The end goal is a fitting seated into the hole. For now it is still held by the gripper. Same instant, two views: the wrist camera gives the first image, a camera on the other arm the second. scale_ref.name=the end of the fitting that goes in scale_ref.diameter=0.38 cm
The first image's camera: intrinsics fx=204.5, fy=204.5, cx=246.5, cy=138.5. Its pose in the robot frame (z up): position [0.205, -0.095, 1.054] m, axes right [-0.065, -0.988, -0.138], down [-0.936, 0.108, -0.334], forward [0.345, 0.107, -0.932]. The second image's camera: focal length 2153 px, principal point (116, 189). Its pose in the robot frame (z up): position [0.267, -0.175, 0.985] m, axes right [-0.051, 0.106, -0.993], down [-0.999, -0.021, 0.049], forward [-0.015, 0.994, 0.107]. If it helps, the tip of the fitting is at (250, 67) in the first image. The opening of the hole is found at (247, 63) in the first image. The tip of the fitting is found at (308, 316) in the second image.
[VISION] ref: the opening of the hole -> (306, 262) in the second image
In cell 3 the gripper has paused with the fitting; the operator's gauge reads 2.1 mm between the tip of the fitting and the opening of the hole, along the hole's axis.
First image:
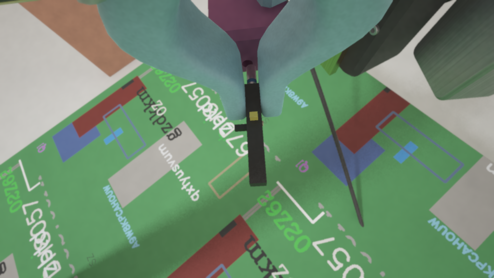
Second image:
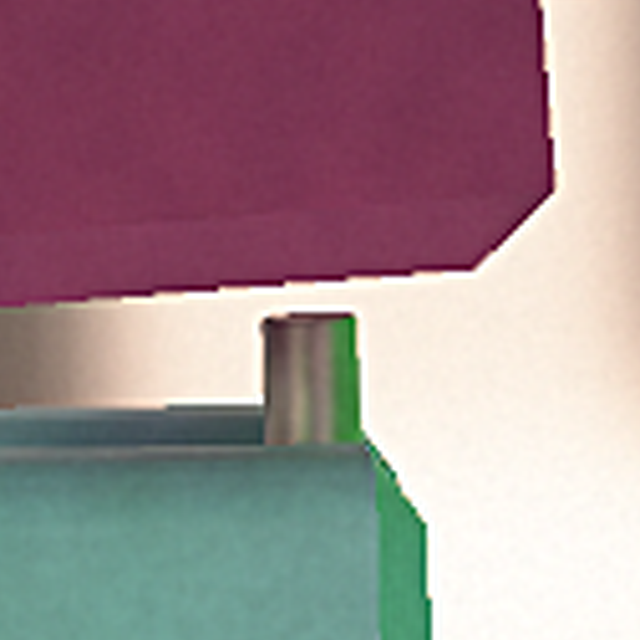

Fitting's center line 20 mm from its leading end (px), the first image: (253, 111)
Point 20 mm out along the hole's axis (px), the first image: (251, 108)
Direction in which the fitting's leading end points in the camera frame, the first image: [-0.04, -0.94, 0.35]
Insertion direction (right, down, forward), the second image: [-0.08, -1.00, -0.01]
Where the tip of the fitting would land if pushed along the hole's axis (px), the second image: (304, 264)
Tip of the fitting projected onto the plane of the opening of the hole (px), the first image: (250, 63)
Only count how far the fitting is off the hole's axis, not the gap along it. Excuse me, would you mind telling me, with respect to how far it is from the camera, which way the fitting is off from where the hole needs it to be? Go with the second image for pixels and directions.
Too near the camera
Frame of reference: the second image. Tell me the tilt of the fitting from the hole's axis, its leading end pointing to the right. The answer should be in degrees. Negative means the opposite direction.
+2
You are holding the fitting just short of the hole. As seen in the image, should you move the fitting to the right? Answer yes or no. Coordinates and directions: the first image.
No
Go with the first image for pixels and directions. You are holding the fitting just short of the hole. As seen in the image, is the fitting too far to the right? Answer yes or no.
Yes
